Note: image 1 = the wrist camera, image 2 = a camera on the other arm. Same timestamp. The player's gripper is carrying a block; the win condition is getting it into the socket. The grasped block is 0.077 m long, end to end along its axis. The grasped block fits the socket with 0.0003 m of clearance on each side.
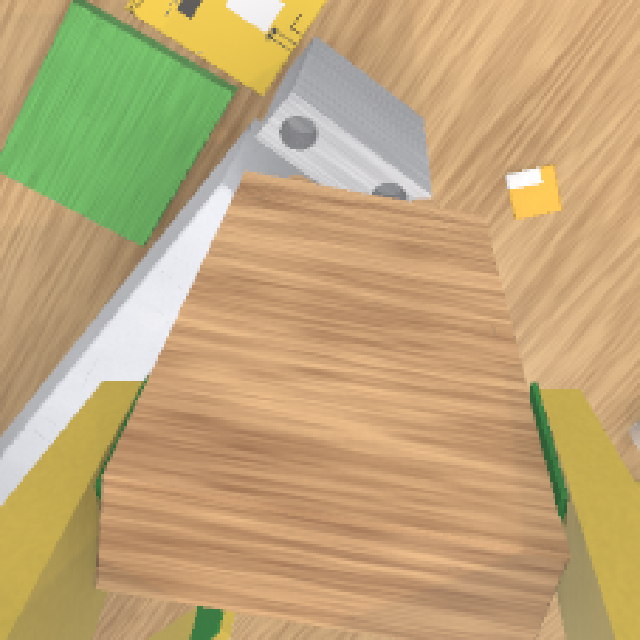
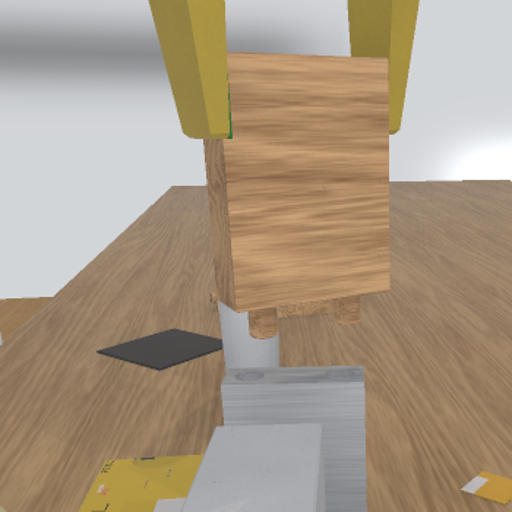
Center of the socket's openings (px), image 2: [294, 374]

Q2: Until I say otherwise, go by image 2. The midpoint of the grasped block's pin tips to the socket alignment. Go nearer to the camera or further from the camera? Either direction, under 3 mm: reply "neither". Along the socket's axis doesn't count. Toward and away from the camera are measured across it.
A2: neither

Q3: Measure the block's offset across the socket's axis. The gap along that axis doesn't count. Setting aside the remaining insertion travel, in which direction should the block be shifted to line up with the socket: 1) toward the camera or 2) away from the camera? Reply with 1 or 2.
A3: 1
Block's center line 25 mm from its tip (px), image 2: [303, 247]

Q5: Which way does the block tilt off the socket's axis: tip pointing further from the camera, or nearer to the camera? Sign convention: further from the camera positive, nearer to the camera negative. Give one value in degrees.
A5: 0

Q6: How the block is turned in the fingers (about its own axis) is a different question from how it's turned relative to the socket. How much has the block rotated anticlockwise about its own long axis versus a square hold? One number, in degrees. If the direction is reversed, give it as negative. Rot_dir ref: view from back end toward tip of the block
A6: -11

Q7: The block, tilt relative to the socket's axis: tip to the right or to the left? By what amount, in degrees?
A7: 0°
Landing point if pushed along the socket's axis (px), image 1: [363, 171]
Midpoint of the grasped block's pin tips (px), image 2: [307, 328]
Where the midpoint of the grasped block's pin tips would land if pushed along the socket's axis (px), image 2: [309, 372]
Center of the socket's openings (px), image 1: [344, 166]
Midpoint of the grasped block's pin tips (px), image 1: [360, 202]
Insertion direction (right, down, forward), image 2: [0.00, 0.94, 0.33]

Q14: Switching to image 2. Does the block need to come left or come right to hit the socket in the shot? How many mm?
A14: Left, 4.5 mm
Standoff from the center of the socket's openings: 14.5 mm

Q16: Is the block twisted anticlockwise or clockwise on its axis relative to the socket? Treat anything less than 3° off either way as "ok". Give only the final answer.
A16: Anticlockwise

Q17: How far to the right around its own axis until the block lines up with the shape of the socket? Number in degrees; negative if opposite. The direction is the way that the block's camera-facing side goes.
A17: -28
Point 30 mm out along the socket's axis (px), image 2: [289, 280]
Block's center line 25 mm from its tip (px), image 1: [353, 272]

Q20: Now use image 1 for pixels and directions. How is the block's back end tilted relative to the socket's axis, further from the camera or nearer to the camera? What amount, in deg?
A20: 0°

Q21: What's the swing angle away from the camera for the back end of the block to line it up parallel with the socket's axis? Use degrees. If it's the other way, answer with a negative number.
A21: 0

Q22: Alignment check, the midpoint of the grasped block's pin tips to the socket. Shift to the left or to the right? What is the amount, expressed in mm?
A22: 4.7 mm left

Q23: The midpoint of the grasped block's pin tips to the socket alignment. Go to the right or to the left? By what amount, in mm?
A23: 4.7 mm left
